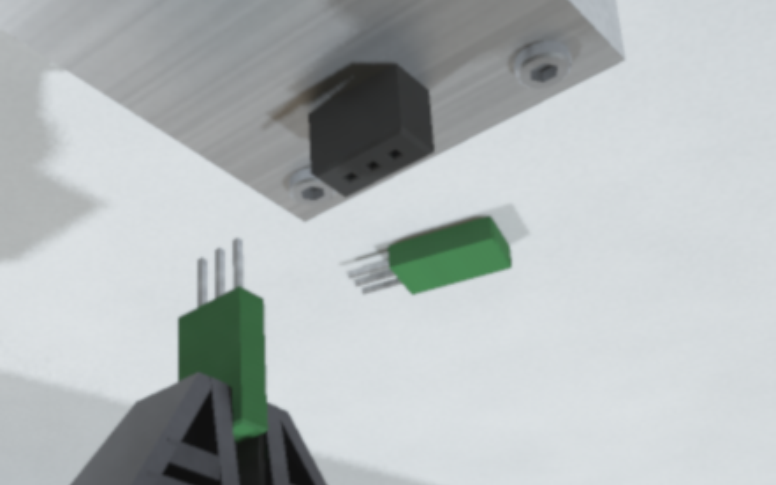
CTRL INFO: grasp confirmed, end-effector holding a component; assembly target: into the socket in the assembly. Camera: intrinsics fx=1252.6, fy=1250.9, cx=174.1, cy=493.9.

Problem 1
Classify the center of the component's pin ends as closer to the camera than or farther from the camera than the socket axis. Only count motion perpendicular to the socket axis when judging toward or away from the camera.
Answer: farther
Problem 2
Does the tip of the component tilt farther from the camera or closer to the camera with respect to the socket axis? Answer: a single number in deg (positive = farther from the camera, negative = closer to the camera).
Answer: 0
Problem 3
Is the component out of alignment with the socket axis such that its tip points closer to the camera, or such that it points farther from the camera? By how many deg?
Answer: 0°
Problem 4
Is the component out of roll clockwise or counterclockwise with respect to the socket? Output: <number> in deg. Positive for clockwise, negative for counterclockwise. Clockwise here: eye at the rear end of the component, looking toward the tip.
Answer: -2
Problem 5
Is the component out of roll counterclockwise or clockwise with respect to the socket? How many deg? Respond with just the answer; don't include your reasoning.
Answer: counterclockwise, 2°
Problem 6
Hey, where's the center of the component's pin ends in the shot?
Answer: (219, 250)
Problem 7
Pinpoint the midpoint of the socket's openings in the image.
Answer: (372, 166)
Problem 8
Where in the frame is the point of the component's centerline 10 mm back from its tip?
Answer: (220, 336)
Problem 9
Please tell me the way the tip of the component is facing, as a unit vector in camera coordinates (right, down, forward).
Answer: [0.00, -0.93, 0.36]
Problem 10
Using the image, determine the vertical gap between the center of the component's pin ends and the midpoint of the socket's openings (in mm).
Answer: 2.6 mm
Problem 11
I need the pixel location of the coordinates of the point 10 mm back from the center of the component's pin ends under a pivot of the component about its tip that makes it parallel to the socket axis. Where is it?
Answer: (220, 336)
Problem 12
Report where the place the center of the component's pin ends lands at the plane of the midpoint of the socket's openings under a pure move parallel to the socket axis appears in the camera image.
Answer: (219, 227)
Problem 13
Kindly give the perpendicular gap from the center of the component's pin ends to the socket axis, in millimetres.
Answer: 17.6 mm
